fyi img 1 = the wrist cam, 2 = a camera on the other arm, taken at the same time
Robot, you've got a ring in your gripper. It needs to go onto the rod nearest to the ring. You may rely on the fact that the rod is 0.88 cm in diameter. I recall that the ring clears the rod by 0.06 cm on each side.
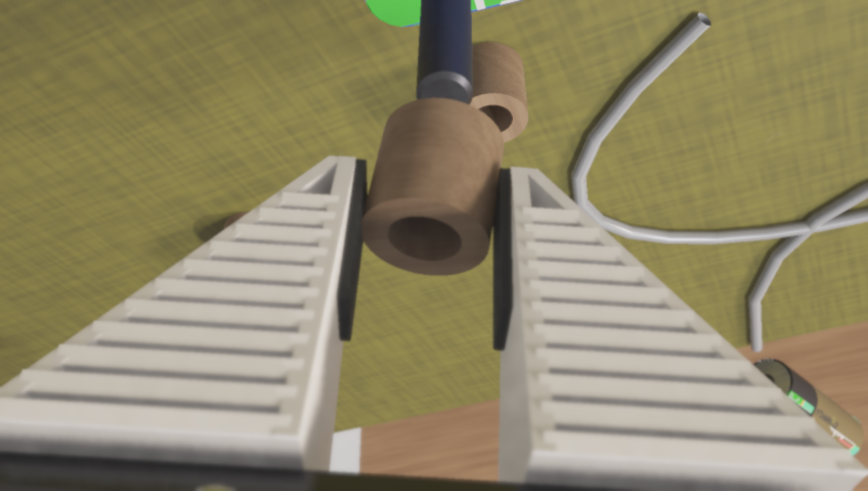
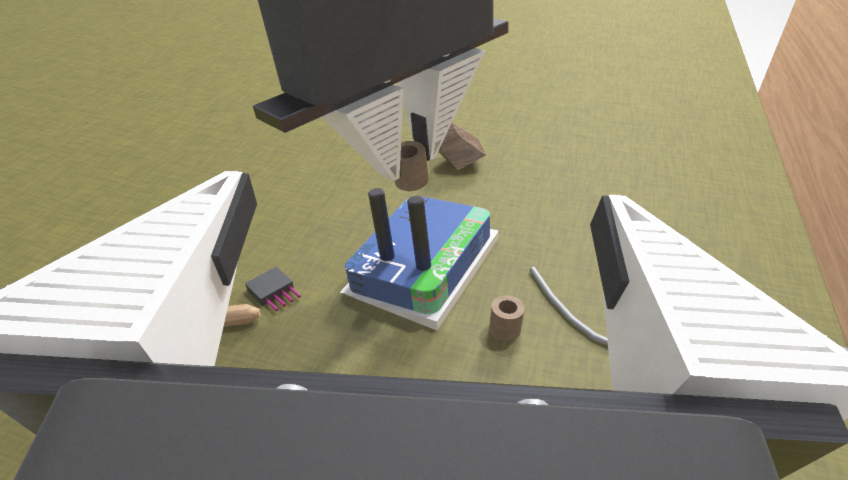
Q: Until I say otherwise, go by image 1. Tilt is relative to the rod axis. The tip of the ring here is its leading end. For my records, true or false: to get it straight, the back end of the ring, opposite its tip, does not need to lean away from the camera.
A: True

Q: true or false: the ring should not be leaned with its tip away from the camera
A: false

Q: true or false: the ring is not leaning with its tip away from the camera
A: true

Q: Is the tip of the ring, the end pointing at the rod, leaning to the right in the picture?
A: Yes

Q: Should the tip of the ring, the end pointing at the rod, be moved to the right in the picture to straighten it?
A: No

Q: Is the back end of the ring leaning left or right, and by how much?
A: Left, 8°

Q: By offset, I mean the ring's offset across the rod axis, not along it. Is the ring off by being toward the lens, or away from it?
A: Toward the lens, 1 mm.

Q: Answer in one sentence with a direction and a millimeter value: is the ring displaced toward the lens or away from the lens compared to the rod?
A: It is displaced 1 mm toward the lens.

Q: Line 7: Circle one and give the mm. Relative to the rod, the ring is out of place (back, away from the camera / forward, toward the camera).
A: Forward, toward the camera, 1 mm
